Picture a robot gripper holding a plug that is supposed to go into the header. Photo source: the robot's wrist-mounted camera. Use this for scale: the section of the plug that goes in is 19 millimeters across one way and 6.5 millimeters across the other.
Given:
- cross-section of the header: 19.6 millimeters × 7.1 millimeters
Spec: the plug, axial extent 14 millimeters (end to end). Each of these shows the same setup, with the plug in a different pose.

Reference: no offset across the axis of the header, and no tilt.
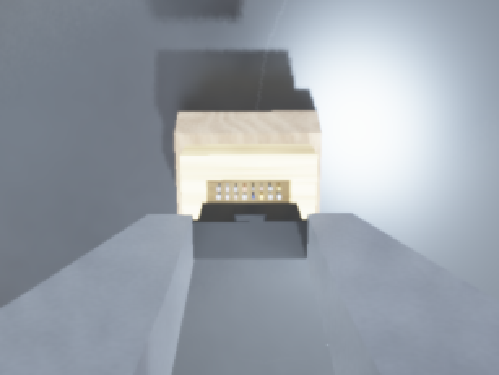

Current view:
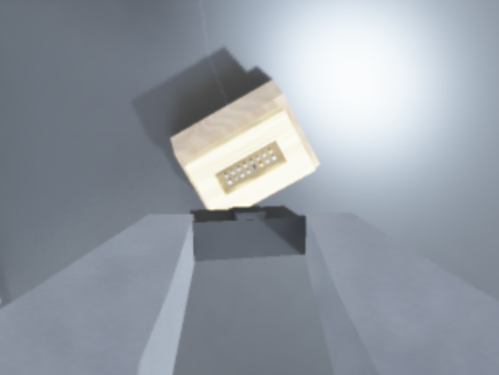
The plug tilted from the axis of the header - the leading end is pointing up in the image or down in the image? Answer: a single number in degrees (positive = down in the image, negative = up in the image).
+5
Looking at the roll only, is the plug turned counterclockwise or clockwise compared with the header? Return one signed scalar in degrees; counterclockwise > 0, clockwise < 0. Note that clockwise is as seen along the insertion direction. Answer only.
-28
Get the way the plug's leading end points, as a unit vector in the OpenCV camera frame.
[-0.19, -0.23, 0.96]
